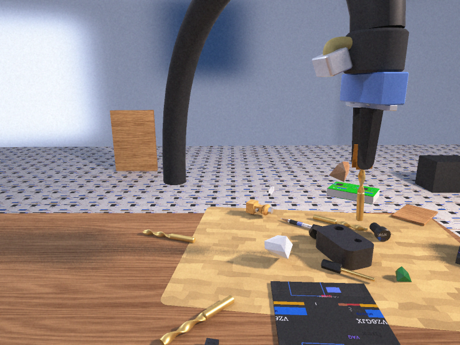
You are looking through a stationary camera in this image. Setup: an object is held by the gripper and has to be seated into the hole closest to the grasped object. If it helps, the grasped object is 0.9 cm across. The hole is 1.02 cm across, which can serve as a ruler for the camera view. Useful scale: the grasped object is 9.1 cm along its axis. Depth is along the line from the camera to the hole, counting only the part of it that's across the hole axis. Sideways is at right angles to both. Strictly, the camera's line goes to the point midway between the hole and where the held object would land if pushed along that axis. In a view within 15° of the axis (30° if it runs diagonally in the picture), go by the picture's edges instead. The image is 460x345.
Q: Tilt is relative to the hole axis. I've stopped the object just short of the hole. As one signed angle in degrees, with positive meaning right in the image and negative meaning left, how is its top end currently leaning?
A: -2.8°

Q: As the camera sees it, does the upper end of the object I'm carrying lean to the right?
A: No

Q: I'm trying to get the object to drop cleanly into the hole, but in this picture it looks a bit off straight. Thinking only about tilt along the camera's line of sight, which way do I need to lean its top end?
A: Away from the camera

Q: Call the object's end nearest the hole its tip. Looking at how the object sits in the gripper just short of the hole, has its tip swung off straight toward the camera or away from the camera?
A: Its tip has swung 4.7° away from the camera.

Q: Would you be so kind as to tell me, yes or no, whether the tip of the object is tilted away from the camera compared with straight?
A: Yes
